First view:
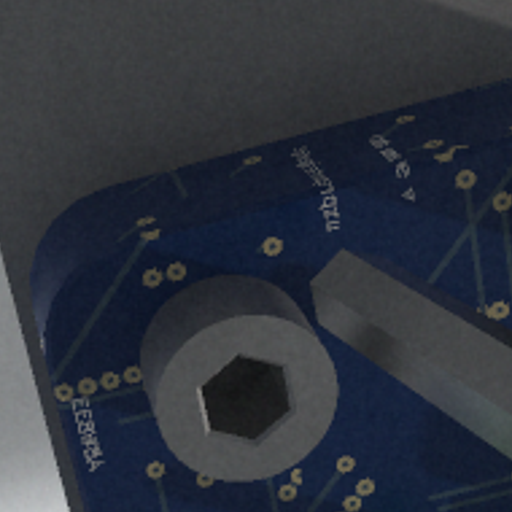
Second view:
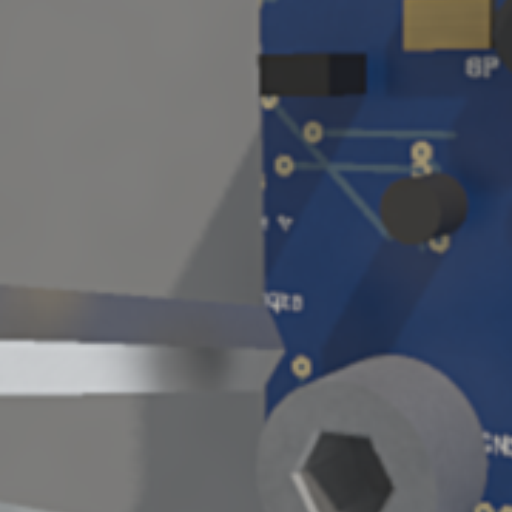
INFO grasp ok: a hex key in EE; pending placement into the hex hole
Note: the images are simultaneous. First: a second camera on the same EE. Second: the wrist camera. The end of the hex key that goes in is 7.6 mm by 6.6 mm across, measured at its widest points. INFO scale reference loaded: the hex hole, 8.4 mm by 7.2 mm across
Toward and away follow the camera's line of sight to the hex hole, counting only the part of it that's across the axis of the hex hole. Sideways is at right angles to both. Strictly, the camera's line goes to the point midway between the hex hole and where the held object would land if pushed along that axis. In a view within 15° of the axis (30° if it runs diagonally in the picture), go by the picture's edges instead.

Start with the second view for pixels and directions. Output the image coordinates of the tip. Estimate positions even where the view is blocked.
[247, 346]
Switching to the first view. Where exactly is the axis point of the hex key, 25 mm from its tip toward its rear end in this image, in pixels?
[503, 387]
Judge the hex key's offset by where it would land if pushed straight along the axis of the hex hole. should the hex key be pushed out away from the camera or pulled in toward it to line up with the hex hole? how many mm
pushed out away from the camera, 4.7 mm
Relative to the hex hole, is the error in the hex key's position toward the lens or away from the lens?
Toward the lens
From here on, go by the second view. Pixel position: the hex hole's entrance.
[343, 482]
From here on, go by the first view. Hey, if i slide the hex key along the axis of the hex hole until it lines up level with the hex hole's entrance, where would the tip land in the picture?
[345, 285]
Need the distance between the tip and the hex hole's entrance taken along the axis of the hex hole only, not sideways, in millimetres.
0.7 mm
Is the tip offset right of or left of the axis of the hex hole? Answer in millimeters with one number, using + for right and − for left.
12.0
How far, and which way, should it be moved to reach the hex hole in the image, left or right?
12.0 mm left
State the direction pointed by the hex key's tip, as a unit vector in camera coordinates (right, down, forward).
[-0.21, -0.38, 0.90]
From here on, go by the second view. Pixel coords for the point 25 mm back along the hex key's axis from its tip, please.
[50, 339]
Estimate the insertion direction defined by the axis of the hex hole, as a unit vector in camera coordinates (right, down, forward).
[0.51, -0.01, 0.86]
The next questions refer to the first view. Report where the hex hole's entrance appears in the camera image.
[246, 400]
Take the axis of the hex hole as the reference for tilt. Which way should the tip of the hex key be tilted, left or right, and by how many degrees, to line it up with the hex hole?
Right, 11 degrees
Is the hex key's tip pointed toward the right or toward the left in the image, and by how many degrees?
Toward the left, 11°
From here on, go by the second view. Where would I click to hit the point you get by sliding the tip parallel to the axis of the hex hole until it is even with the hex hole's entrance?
[251, 344]
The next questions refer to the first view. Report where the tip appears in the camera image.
[347, 288]
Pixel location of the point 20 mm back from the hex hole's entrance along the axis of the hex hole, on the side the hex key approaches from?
[298, 505]
